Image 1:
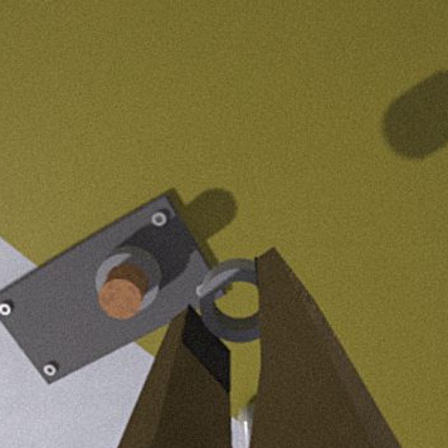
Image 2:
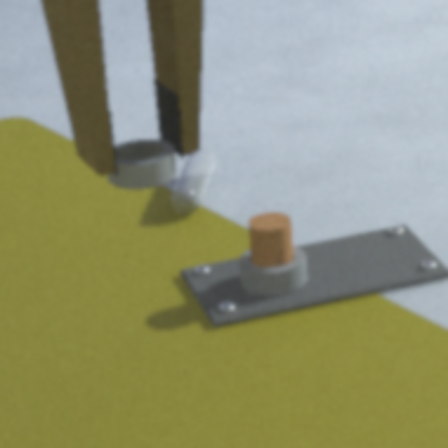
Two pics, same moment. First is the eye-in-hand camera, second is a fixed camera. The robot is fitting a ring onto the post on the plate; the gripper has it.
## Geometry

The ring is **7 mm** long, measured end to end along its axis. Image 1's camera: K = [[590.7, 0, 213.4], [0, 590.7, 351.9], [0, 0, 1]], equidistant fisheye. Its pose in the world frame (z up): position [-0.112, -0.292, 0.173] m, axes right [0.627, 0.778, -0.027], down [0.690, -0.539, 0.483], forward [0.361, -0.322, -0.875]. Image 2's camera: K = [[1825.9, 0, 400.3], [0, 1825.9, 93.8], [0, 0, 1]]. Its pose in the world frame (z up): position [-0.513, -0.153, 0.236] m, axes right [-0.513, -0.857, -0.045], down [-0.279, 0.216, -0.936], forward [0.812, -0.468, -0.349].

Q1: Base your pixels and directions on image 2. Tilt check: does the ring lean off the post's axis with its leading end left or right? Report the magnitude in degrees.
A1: 0.0°
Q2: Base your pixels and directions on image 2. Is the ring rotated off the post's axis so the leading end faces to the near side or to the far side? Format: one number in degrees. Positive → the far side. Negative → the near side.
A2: 0.0
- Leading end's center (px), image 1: (239, 294)
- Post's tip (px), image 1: (120, 299)
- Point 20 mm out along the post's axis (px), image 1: (107, 331)
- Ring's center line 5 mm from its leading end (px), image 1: (239, 302)
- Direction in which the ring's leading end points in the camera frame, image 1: [0.03, -0.48, 0.88]
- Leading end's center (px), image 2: (142, 176)
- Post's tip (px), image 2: (269, 221)
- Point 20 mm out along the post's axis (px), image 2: (264, 156)
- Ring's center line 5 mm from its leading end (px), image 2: (140, 160)
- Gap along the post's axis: 17.3 mm
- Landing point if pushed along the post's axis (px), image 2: (148, 232)
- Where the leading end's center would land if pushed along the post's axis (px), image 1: (238, 269)
